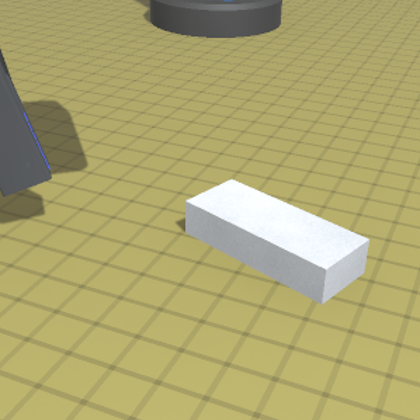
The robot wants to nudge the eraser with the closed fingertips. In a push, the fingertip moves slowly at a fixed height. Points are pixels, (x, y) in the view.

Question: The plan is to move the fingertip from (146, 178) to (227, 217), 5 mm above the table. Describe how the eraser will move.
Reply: It slides along with almost no turn.
